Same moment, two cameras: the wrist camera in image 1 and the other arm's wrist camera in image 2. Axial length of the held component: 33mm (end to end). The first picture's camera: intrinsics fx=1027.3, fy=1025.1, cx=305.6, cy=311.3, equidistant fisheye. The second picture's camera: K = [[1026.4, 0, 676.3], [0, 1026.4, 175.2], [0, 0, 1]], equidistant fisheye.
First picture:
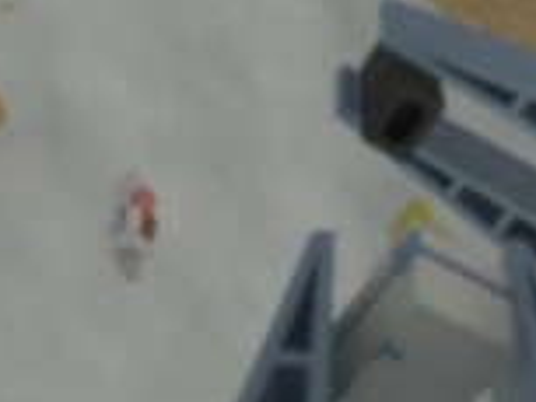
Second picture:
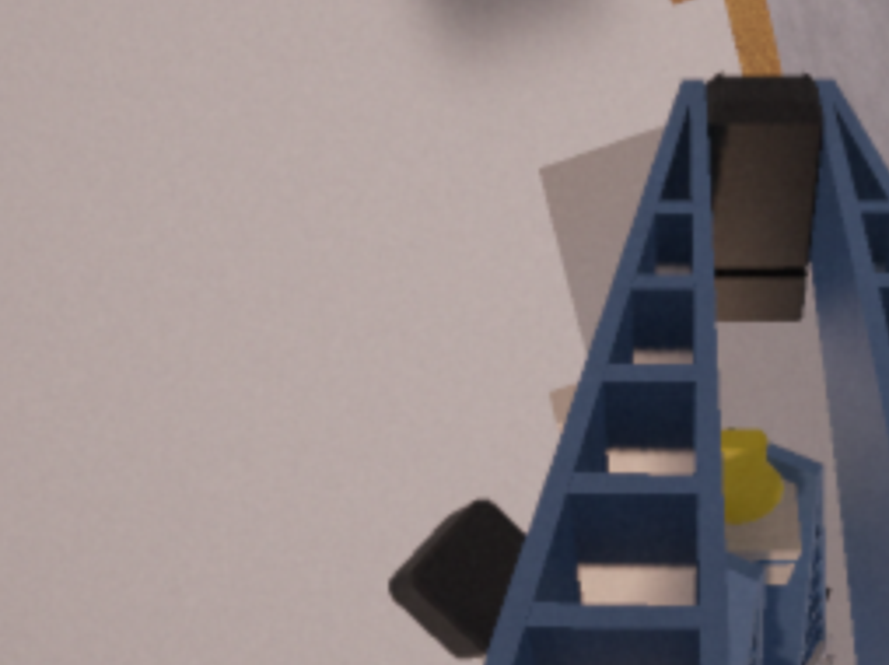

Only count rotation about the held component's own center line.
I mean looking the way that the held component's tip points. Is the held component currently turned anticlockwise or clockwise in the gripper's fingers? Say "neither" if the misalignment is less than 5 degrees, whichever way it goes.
clockwise
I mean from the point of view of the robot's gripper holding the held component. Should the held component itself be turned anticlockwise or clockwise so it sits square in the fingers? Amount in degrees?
anticlockwise, 29 degrees
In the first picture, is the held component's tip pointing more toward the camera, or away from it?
away
